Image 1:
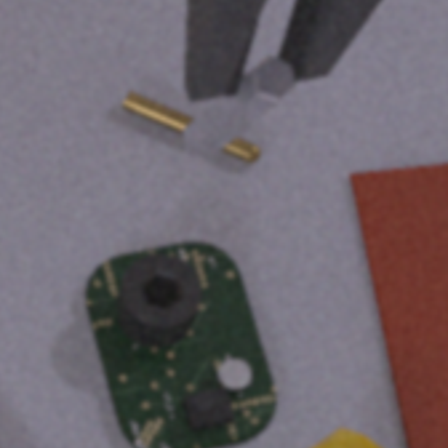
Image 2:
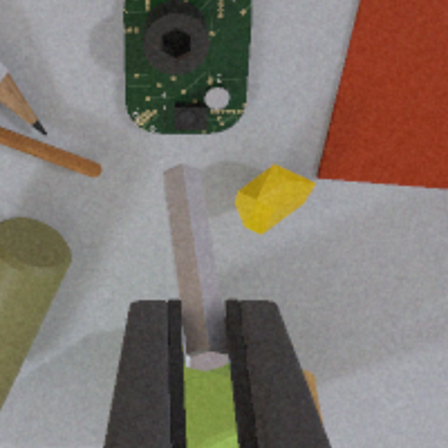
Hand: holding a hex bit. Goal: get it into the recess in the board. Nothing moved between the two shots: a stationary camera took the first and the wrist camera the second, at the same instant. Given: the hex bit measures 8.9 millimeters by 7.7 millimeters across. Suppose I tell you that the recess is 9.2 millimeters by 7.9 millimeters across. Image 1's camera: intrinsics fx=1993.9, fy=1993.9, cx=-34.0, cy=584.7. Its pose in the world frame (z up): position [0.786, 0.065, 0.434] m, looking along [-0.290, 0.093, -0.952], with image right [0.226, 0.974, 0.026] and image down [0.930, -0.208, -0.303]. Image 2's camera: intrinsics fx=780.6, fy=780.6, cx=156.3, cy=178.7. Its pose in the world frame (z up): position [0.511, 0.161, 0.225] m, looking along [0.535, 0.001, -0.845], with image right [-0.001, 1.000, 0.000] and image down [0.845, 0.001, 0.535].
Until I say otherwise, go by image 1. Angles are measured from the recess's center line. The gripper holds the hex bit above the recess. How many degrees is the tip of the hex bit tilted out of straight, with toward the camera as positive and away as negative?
-13.1°
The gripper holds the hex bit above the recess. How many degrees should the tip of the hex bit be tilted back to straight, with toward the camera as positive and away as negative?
+13.1°
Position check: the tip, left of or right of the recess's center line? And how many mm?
0 mm
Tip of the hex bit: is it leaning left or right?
Left.
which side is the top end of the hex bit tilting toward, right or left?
right
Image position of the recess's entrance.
(161, 289)
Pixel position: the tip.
(202, 139)
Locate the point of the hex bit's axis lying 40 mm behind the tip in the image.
(268, 83)
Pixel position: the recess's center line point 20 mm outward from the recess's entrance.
(172, 249)
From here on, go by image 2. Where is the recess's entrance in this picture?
(176, 44)
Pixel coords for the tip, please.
(181, 175)
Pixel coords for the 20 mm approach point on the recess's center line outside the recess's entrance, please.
(177, 74)
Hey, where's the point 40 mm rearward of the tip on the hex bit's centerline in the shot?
(205, 343)
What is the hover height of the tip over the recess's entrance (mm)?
69 mm
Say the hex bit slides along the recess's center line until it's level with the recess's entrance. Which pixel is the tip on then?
(174, 47)
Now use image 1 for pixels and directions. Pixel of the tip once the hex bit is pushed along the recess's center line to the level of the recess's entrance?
(160, 293)
